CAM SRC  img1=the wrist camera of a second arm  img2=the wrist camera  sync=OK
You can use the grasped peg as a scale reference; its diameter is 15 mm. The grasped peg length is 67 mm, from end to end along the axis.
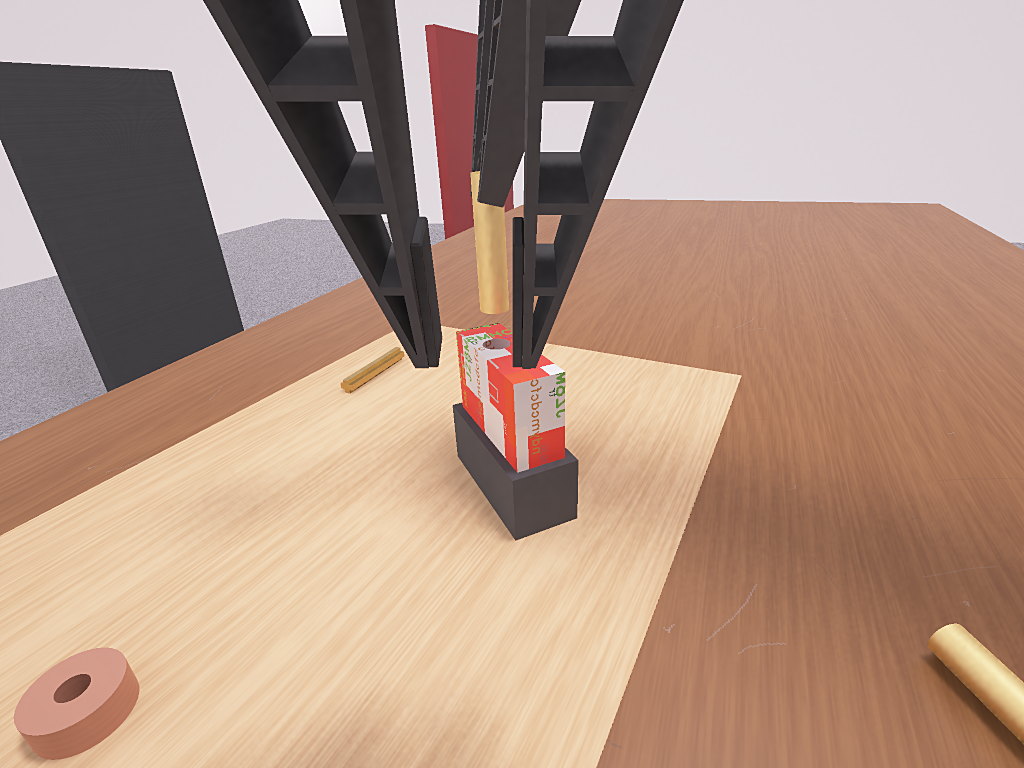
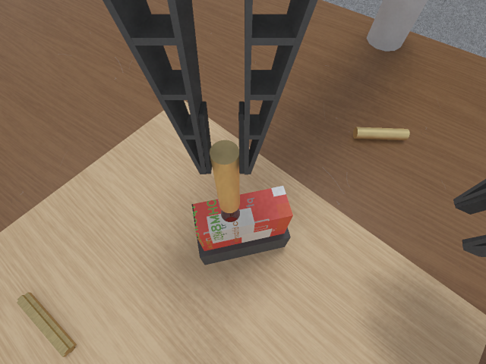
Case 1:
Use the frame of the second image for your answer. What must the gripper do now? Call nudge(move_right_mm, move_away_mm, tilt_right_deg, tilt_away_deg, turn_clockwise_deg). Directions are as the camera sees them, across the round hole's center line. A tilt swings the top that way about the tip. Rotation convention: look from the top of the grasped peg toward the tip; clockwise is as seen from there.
nudge(0.0, 0.0, 0, 0, 0)
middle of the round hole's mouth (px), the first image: (496, 343)
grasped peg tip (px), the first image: (494, 309)
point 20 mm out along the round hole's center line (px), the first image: (494, 308)
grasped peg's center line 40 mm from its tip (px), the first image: (490, 230)
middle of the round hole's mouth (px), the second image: (230, 213)
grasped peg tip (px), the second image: (229, 203)
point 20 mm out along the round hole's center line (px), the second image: (229, 203)
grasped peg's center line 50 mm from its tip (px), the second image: (226, 168)
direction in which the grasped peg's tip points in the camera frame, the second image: [-0.01, 0.46, 0.89]
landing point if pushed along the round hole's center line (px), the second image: (230, 213)
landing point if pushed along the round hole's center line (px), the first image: (496, 343)
